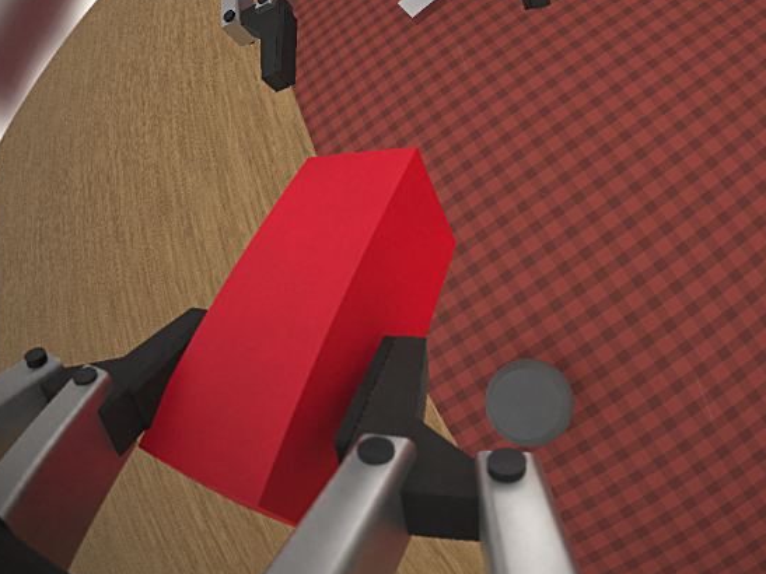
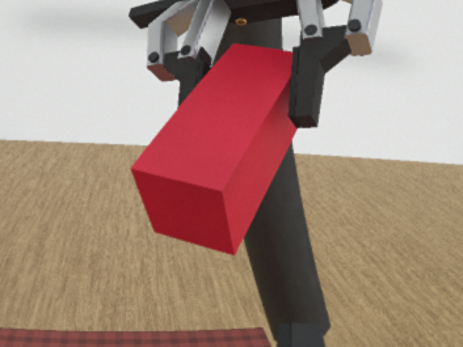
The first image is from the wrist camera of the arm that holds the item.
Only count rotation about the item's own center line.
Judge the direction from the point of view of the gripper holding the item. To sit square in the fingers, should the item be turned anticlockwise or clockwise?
Clockwise
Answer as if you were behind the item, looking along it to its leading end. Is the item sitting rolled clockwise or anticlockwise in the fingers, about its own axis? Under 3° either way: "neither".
Anticlockwise
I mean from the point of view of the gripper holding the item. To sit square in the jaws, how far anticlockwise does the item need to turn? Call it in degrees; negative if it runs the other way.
-13.4
